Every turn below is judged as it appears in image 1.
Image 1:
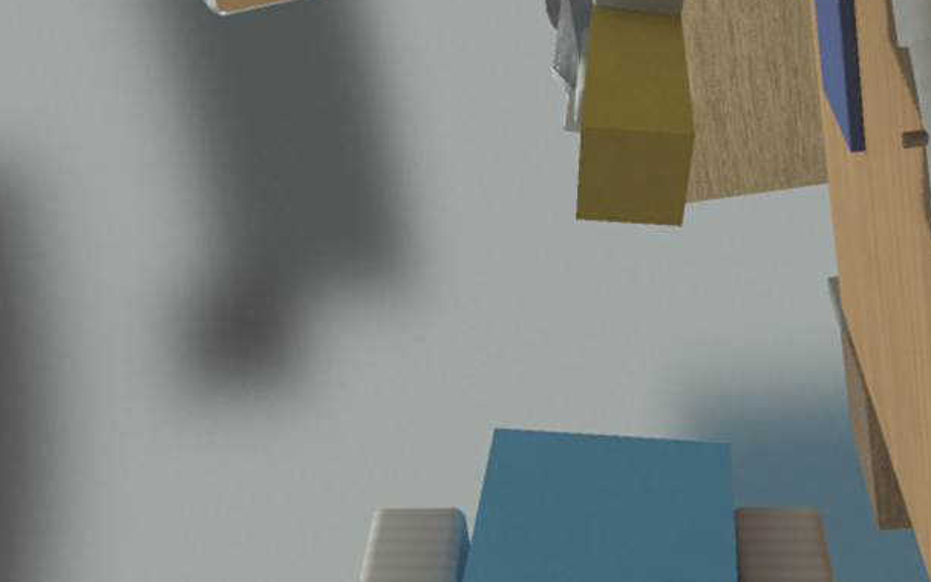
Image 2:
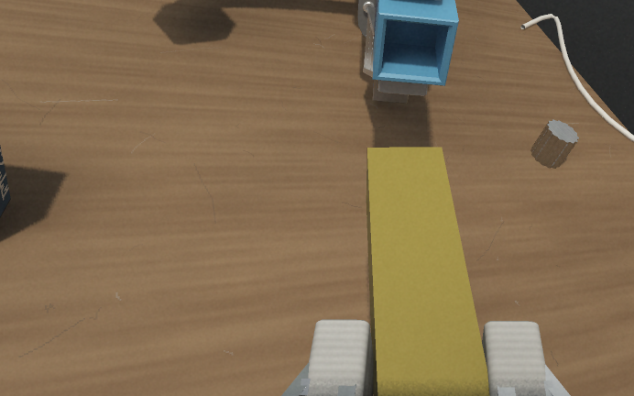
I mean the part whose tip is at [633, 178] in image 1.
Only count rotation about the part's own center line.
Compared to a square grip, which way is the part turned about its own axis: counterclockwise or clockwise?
counterclockwise
